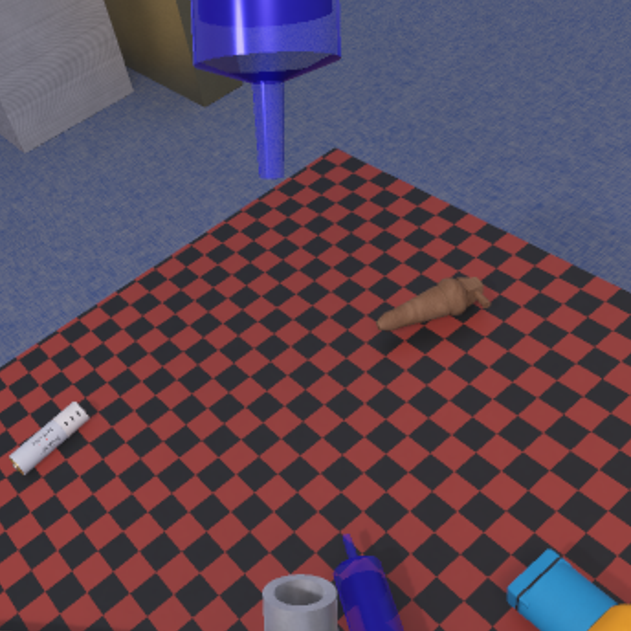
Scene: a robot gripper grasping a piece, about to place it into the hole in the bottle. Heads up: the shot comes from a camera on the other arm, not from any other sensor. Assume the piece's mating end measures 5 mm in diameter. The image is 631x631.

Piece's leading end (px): [272, 178]
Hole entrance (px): [299, 592]
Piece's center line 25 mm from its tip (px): [265, 13]
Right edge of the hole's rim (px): [325, 591]
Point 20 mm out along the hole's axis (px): [295, 480]
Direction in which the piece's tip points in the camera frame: [0.05, 0.99, 0.15]
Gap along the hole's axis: 69.9 mm
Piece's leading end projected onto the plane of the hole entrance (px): [289, 590]
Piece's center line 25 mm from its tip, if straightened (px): [265, 13]
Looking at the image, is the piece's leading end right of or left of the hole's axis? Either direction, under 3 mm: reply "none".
none
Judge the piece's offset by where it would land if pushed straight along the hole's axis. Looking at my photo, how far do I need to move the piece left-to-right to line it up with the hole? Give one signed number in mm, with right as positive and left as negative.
+1.7 mm
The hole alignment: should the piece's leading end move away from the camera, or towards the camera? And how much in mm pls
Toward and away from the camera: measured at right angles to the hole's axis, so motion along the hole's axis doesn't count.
Towards, 0.5 mm
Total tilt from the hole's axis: 0.2°
